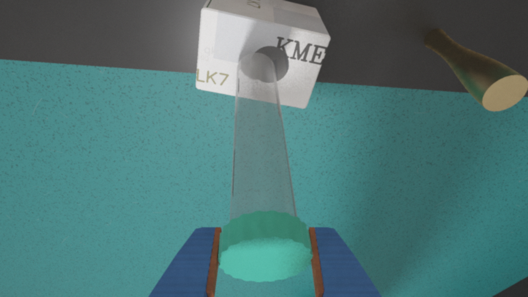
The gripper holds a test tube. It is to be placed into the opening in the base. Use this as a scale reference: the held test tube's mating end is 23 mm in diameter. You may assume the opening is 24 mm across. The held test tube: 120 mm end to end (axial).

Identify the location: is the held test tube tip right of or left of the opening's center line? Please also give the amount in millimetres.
left, 8.3 mm
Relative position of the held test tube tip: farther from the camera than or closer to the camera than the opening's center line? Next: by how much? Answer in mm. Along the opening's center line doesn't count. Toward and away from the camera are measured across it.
farther, 0.7 mm
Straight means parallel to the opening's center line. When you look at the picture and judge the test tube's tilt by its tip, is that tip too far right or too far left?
The tip is too far left.
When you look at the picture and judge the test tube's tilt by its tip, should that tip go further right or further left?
The tip should go further right.
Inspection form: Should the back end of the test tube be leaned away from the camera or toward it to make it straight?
The back end should be leaned 3° toward the camera.
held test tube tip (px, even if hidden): (255, 70)
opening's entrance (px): (269, 65)
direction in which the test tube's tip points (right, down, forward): [-0.05, -0.68, 0.73]
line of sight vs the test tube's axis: 28°
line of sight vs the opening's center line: 24°
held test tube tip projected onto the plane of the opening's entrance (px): (256, 65)
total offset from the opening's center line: 8.4 mm
